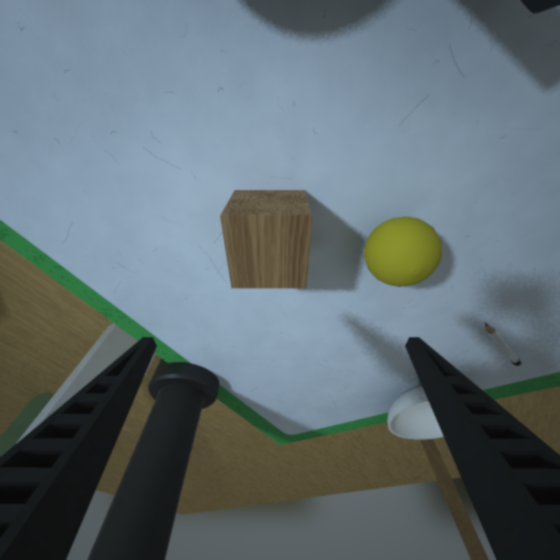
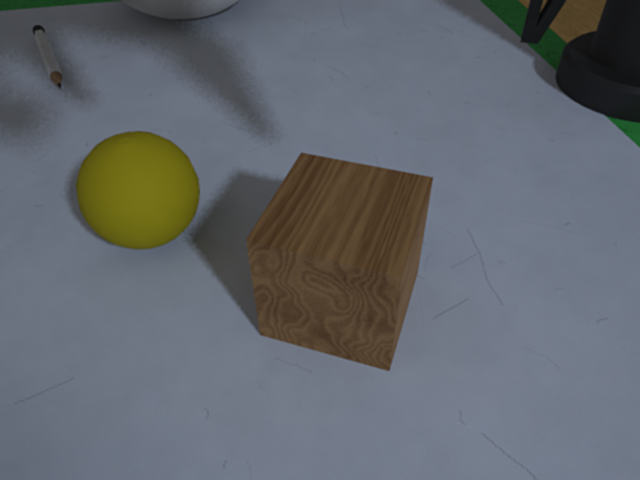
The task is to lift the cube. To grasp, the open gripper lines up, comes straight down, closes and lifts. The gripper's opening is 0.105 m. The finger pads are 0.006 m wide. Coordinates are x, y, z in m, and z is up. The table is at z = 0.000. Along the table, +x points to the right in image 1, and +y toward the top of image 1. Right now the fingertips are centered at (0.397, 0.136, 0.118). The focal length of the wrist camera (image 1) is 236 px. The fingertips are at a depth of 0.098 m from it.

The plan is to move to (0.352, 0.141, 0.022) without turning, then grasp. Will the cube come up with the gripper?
No.
